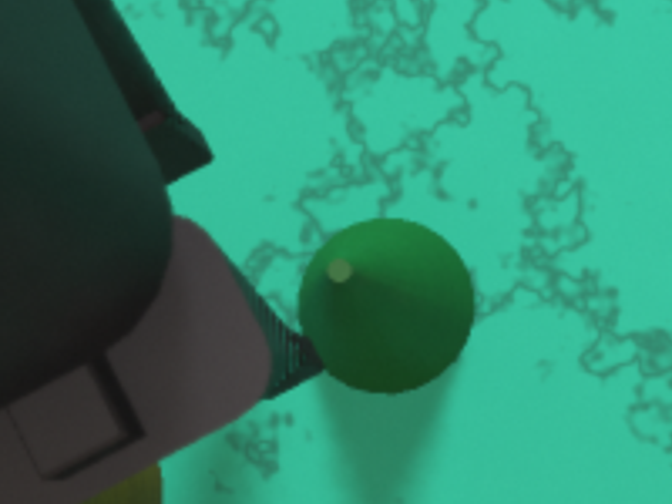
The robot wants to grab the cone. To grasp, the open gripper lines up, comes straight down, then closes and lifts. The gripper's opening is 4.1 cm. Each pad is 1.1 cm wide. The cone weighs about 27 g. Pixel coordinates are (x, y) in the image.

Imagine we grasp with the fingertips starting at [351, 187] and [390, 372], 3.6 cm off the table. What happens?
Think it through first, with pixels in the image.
Way in: clear.
The fingers overlap it by 1.8 cm from their tips.
Width at the pads: 1.6 cm
Once gripped, the pads press on it about 20° from head-on.
Weight: about 27 g
Center of mass: [375, 297], 0.2 cm horizontally from the middle of where it's gripped
The pads can hold that.
Answer: It's held firmly, and lifts cleanly.
